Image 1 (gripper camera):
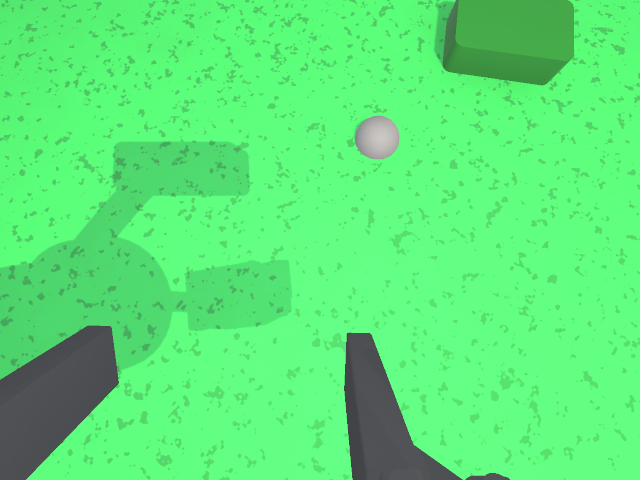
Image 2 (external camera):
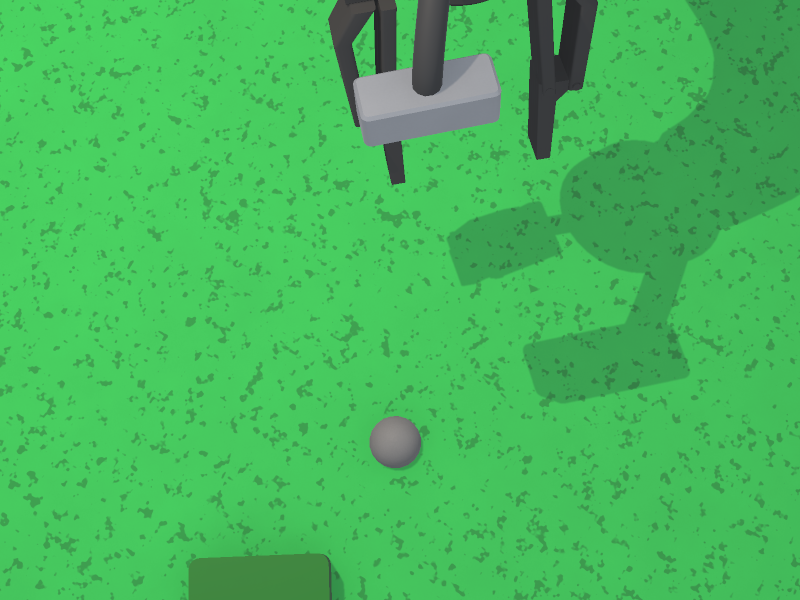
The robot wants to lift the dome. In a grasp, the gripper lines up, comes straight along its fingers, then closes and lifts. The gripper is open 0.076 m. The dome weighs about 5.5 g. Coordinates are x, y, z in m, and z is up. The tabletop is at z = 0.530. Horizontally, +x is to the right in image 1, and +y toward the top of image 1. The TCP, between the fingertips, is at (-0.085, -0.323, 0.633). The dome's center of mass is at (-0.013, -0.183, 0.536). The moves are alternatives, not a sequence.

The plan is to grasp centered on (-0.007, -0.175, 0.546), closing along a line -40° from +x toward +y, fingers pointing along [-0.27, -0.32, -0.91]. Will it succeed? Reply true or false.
false

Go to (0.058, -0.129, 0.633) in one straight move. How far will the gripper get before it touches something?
All the way

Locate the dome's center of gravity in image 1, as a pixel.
(378, 134)
